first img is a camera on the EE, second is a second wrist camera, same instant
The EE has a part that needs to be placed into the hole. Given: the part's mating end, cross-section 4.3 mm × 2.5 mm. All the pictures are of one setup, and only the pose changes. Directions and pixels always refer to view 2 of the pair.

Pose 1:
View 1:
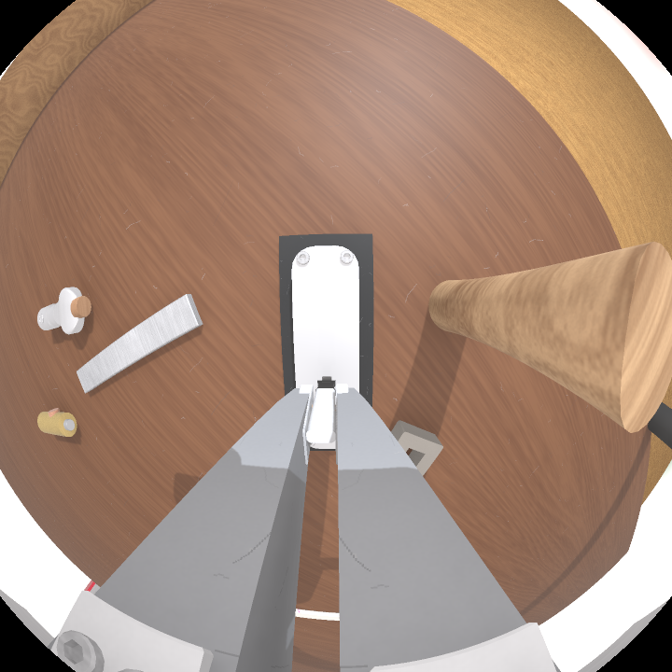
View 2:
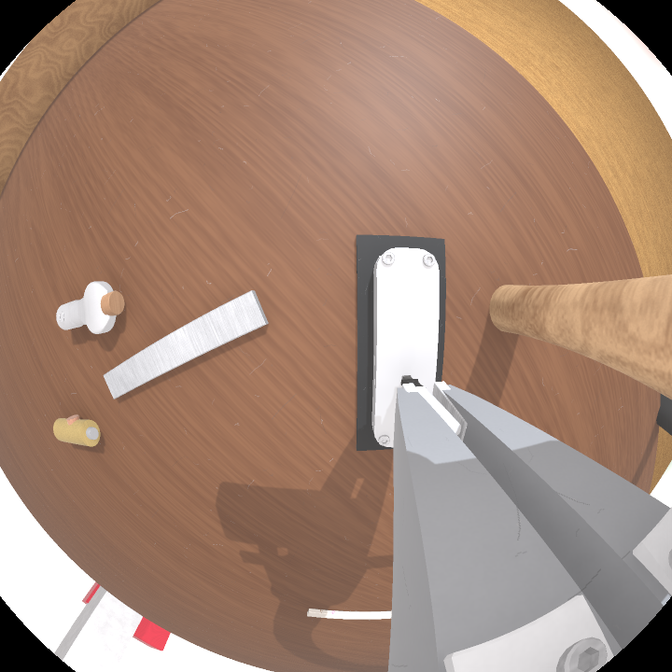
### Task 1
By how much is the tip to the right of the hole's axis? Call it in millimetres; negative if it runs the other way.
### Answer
0.0

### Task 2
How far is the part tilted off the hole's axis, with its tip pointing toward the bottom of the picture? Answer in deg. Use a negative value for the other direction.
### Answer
0

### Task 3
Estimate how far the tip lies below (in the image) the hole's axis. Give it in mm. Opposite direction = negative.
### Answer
0.0

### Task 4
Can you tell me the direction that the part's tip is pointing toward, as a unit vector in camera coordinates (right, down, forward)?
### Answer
[0.00, -0.15, 0.99]

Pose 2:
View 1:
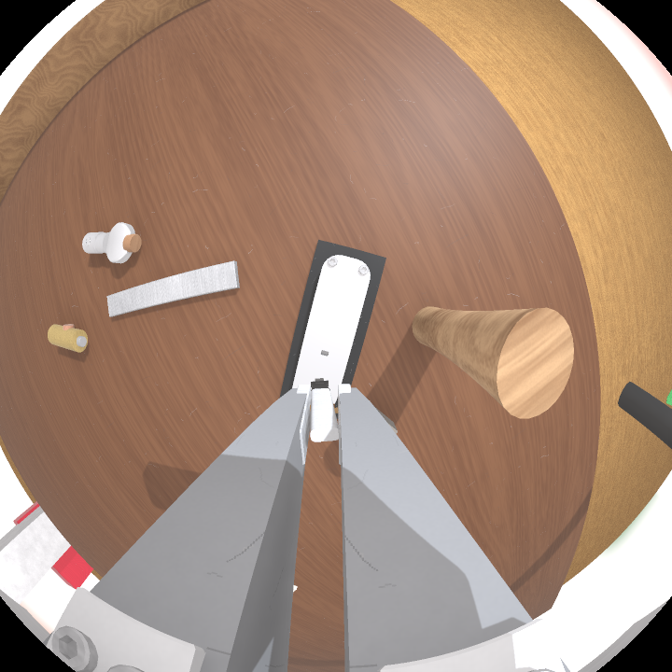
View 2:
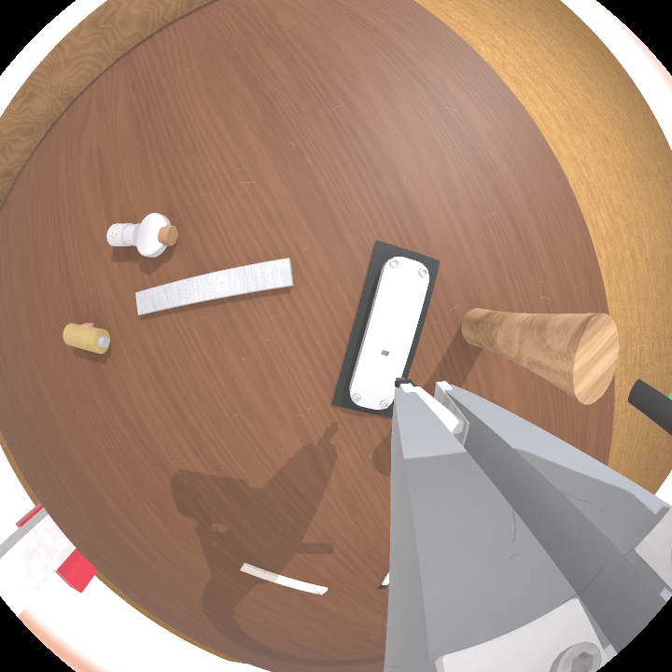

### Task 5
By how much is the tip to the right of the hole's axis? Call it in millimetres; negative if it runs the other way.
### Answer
-0.9

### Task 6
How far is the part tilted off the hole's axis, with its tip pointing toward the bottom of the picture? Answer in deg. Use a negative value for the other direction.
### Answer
1

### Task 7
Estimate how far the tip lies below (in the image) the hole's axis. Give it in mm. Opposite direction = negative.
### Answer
3.8

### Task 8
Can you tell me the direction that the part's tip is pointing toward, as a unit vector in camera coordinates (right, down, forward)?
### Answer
[-0.09, -0.13, 0.99]

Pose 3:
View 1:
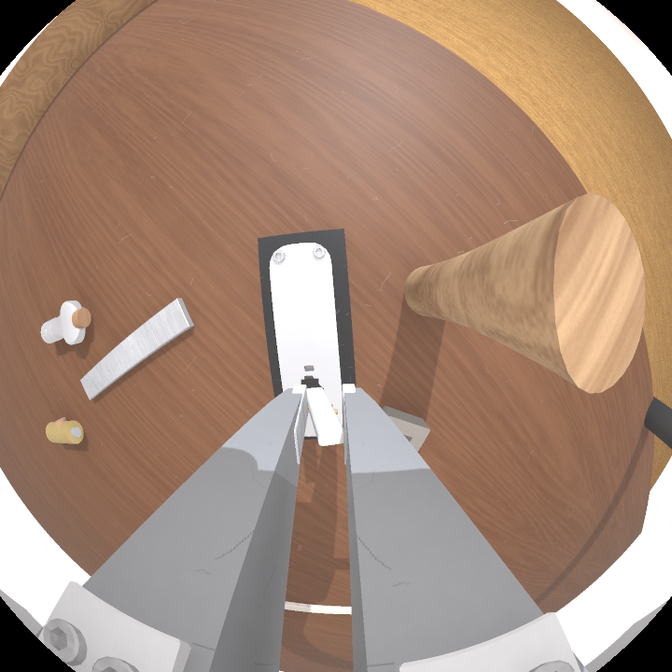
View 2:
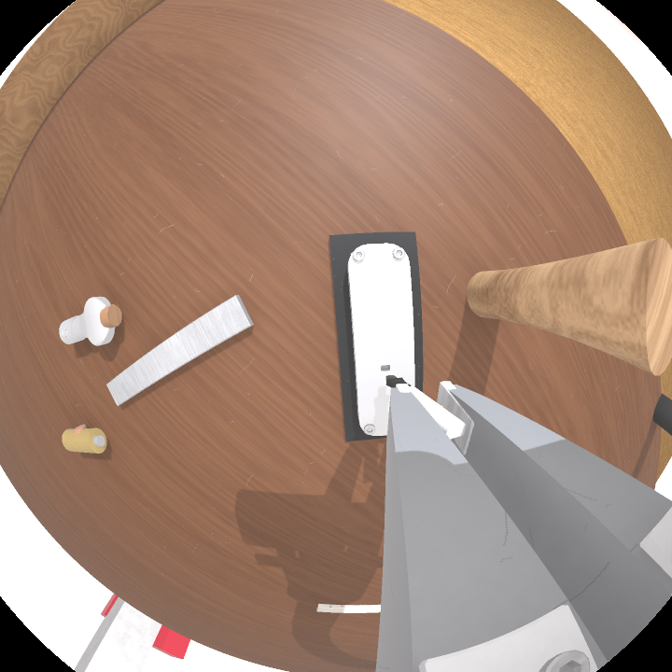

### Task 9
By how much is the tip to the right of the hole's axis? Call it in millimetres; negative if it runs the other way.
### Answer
0.5

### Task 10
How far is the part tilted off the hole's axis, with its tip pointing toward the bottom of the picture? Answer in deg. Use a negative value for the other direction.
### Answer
-2

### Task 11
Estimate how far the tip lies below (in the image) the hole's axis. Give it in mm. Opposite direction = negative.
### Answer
2.2

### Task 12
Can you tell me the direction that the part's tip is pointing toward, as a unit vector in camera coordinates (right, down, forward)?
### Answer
[-0.23, -0.19, 0.96]

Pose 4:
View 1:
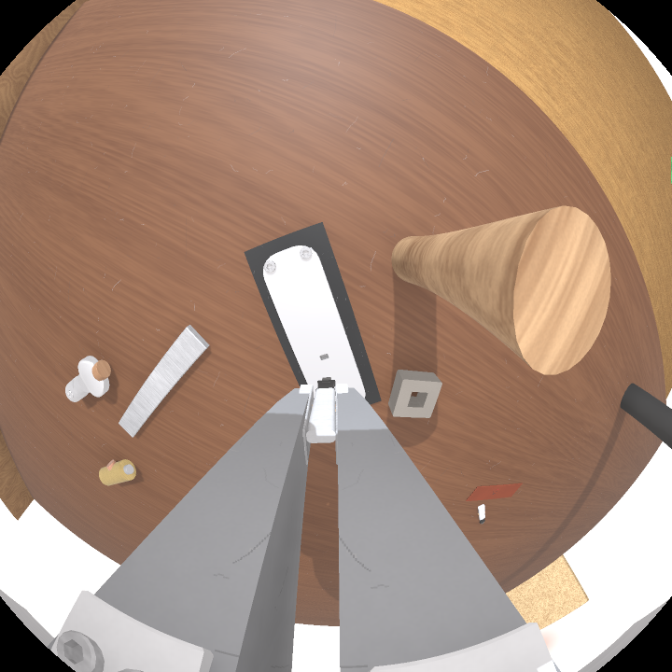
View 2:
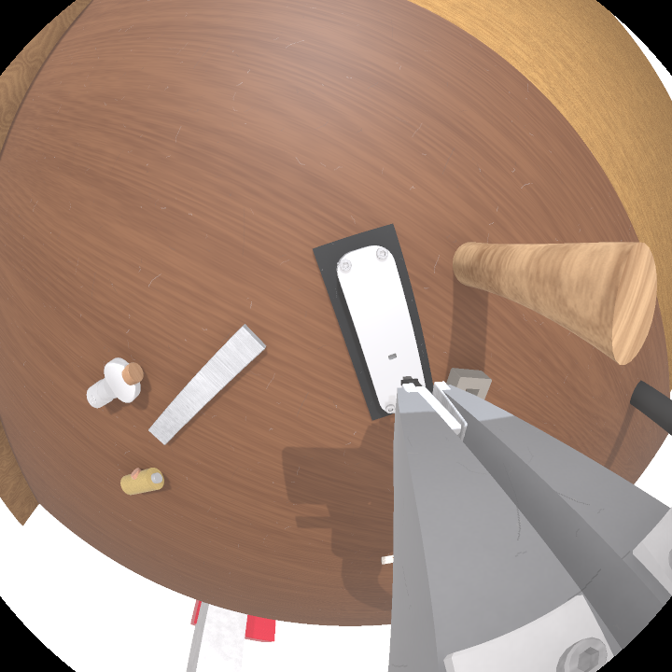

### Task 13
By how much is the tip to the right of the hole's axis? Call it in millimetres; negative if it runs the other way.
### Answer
1.1

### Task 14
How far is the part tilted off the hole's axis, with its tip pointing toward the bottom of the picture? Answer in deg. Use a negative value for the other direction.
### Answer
10

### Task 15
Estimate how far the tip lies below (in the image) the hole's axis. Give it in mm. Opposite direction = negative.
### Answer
0.9

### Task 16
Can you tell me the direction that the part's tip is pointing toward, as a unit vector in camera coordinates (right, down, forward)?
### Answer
[0.00, -0.15, 0.99]

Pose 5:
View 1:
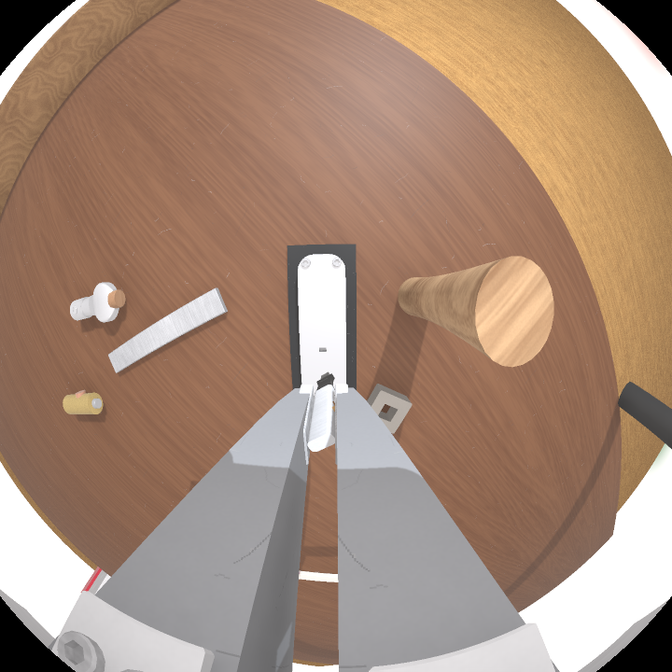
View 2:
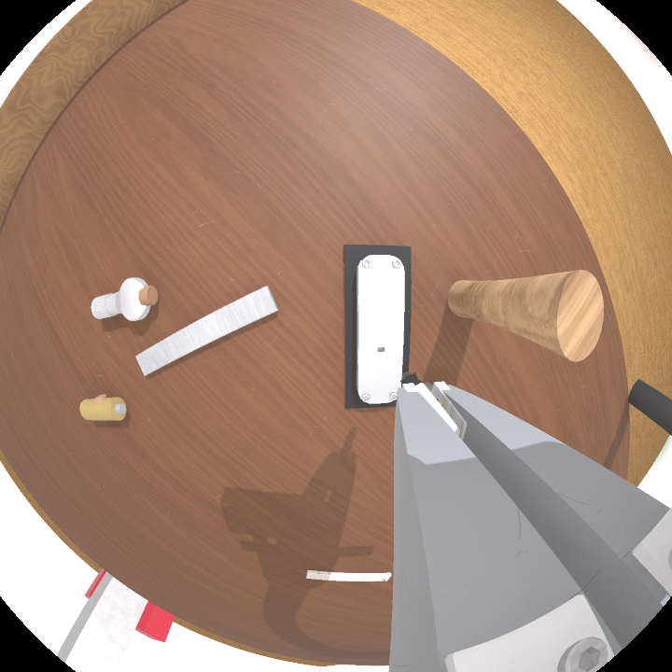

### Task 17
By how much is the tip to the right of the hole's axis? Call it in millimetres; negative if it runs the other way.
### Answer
2.3

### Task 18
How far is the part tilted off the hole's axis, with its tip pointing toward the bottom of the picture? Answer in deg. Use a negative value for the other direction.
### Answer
-3

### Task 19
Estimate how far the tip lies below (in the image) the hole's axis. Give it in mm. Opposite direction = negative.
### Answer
0.3

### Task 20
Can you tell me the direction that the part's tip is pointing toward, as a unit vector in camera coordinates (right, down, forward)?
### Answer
[-0.01, -0.23, 0.97]
